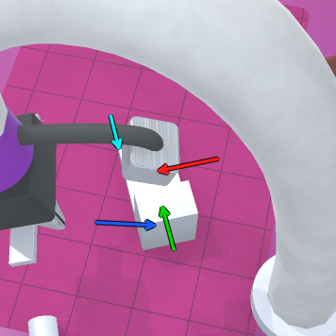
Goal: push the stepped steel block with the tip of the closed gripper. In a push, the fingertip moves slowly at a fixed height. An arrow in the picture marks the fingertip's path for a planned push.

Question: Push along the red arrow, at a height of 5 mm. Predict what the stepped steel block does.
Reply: It slides, and turns counterclockwise by about 20° (seen from above).
